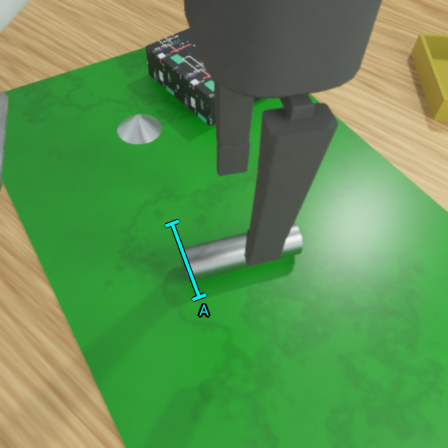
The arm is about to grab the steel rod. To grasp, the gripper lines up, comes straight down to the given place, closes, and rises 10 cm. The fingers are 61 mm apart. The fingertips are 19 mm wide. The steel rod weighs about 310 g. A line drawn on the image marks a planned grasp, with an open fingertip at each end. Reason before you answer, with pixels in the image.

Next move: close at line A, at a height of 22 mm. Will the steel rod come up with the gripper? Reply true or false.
Open fingertips: [172, 223] and [199, 297]
Way in: clear.
The fingers overlap it by 3 mm from their tips.
They meet a corner or a slope.
That's too steep for friction to hold.
Answer: false
